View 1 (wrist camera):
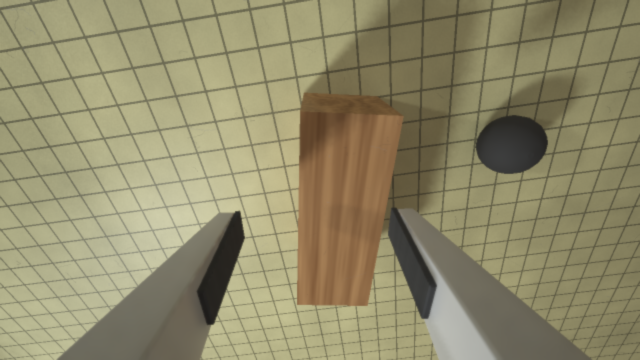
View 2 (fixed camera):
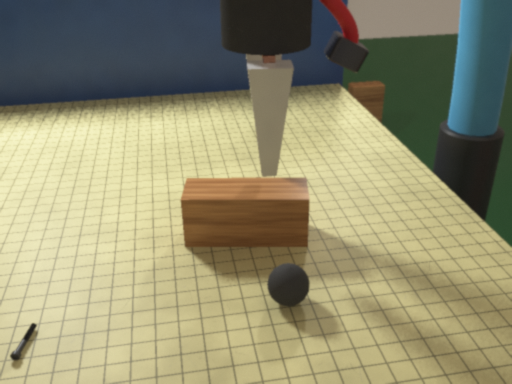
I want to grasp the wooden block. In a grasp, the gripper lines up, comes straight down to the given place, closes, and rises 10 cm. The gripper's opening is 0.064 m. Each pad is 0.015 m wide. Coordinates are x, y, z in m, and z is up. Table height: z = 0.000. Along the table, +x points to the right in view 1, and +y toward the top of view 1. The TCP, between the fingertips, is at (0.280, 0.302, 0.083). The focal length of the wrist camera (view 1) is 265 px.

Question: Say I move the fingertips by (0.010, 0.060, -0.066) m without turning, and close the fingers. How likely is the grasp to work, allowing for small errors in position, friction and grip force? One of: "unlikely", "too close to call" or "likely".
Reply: unlikely
